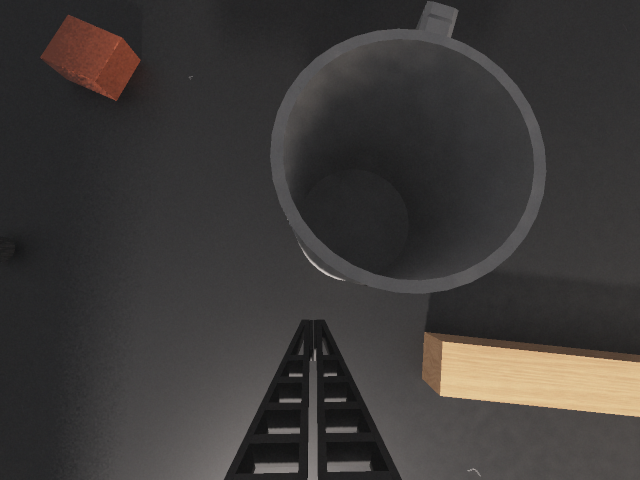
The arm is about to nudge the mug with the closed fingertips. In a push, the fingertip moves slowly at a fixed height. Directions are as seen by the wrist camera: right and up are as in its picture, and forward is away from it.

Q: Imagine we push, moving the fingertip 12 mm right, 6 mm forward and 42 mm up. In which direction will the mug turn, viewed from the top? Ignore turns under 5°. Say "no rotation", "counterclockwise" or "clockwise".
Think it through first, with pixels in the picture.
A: The push goes from (313, 325) to (338, 230).
In the picture, it goes mostly up.
The center of mass is at (370, 194). Projected to the push's height, it's at (375, 187).
The push's line passes left of the center of mass.
Pushing up, left of the center of mass, turns it clockwise.
Answer: clockwise

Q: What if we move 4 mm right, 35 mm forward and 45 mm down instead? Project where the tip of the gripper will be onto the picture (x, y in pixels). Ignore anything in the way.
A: (321, 384)

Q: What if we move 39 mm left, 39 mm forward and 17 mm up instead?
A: (248, 275)

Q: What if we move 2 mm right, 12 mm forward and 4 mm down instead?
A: (317, 326)

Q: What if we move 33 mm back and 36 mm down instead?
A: (310, 476)

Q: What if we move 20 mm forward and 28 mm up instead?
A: (314, 258)

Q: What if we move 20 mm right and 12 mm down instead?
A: (358, 353)

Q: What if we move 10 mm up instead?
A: (313, 303)
